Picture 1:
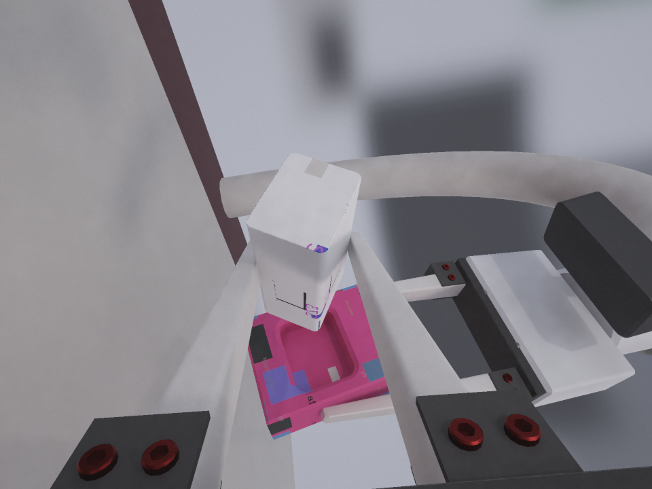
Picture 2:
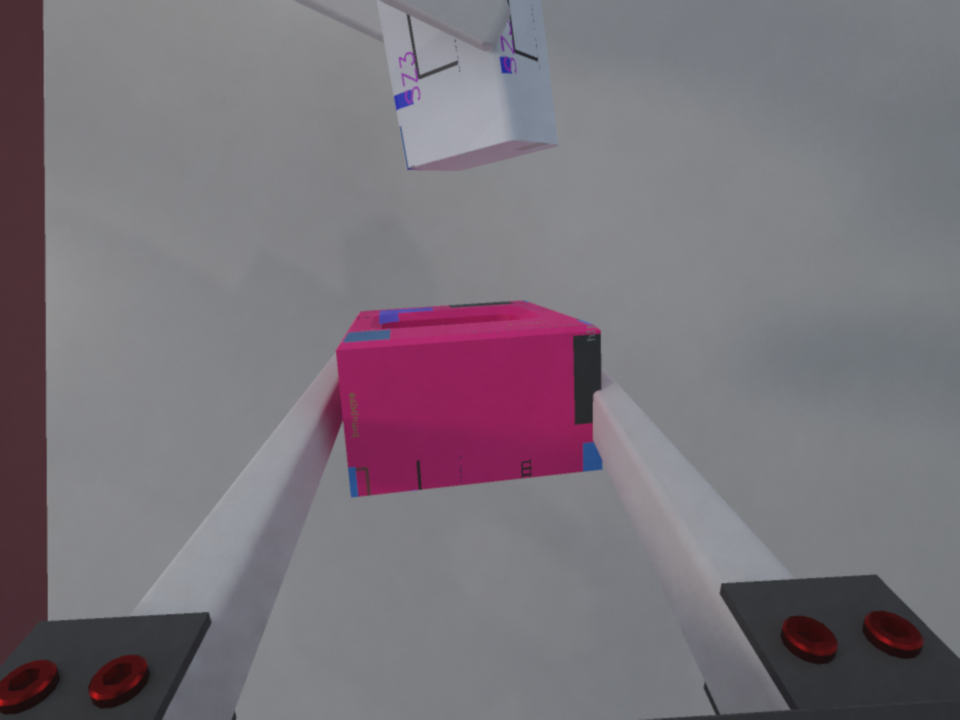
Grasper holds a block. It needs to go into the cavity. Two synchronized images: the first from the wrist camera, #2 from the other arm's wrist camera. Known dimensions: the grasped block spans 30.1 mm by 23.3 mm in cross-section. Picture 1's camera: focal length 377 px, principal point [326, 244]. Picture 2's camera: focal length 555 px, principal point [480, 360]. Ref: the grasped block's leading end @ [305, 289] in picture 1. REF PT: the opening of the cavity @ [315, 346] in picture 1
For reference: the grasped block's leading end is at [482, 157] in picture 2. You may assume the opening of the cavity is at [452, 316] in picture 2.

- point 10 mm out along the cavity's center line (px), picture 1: [315, 337]
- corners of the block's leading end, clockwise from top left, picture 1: [294, 250], [344, 269], [318, 333], [262, 310]
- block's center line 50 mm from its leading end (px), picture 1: [306, 215]
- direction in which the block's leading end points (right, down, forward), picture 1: [-0.05, 0.54, 0.84]
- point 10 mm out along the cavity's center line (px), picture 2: [449, 274]
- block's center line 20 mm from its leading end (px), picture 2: [469, 66]
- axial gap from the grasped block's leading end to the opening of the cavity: 36.8 mm
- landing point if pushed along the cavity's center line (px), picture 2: [490, 313]
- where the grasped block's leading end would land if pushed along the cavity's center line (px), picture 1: [307, 329]
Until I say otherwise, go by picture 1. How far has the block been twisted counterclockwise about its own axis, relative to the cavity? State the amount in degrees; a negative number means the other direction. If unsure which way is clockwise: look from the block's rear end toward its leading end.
-42
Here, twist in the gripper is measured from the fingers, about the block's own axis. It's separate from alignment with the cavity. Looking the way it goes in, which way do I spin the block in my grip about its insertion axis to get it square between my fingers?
Counterclockwise
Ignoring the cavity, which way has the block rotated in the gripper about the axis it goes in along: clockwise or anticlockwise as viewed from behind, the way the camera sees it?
clockwise
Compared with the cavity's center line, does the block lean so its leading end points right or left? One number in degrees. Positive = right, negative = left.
-2
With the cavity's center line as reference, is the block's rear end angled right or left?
right
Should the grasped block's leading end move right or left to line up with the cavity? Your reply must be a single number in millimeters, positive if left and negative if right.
-3.3
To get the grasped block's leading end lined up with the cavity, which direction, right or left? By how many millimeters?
right, 3.3 mm
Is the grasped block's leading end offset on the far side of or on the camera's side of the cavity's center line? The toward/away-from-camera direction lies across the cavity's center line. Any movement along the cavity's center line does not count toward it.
far side
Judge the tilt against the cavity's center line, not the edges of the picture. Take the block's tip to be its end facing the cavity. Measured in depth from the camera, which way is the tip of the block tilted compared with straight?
Away from the camera
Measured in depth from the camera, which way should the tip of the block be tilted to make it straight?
Toward the camera
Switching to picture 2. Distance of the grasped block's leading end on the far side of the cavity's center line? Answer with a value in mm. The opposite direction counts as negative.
+1.8
